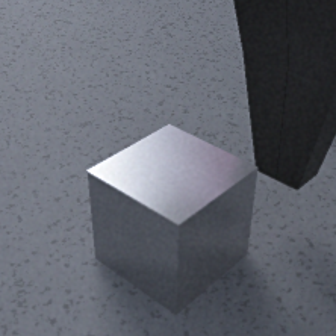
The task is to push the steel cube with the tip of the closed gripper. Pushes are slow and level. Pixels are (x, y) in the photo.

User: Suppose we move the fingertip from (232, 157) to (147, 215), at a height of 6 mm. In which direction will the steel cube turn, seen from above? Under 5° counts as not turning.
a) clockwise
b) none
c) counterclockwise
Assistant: c

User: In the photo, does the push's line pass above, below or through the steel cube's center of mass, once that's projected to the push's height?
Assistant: Above it

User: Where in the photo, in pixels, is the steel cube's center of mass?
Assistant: (172, 215)
